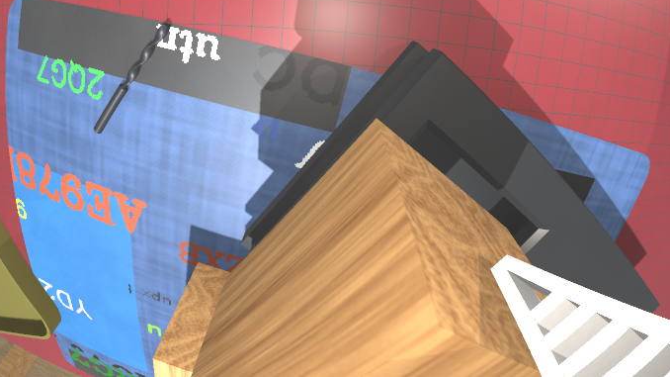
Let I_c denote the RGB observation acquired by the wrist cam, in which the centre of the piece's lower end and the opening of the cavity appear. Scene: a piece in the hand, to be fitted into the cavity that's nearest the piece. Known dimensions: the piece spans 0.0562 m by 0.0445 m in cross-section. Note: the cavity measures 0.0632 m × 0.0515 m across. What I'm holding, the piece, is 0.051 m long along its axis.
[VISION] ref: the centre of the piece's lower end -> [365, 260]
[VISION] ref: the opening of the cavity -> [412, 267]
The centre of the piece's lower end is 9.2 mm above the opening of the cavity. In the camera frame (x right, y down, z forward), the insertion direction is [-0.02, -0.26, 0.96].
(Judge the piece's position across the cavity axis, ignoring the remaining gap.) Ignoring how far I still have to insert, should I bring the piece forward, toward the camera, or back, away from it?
I should bring it back.
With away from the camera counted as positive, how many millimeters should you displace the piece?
13.9 mm
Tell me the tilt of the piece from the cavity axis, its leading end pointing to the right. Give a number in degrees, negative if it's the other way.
1
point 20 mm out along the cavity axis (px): [426, 318]
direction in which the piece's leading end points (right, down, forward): [-0.01, -0.28, 0.96]
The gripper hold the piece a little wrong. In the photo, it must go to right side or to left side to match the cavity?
Right side
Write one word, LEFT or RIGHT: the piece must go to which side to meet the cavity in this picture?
RIGHT
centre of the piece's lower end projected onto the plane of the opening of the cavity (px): [362, 238]
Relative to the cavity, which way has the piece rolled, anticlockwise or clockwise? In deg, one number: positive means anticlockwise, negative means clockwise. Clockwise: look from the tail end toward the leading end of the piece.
0
